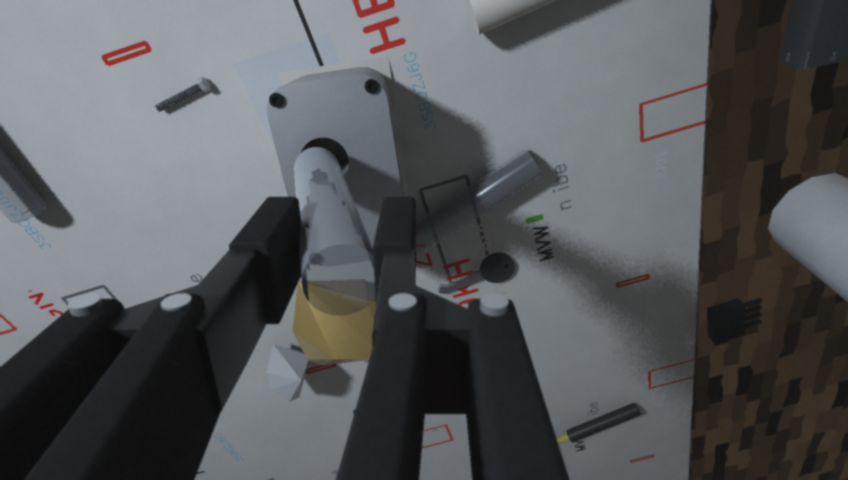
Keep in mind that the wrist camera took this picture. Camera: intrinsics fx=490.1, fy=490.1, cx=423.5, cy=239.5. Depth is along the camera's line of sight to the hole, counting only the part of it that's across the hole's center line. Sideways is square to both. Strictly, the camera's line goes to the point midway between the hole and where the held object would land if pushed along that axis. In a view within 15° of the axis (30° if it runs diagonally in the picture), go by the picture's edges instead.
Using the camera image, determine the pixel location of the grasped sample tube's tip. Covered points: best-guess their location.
x=316, y=168
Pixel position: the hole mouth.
x=324, y=161
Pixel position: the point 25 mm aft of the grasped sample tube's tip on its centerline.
x=320, y=185
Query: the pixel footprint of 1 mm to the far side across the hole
2.2
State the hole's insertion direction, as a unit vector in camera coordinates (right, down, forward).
[-0.07, -0.38, 0.92]
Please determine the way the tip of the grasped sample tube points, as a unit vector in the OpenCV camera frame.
[-0.25, -0.38, 0.89]
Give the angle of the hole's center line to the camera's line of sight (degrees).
15°
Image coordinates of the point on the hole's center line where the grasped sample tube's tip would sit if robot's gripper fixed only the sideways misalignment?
x=321, y=168
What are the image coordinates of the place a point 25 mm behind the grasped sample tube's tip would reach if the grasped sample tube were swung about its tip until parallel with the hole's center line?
x=307, y=185
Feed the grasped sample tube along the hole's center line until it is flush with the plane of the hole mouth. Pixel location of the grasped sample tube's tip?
x=320, y=161
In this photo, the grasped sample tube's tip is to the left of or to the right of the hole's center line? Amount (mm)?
left, 1.6 mm
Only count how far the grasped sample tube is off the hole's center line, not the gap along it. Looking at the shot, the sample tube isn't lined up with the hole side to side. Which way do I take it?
Right
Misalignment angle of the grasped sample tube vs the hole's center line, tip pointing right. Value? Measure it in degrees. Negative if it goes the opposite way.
-9
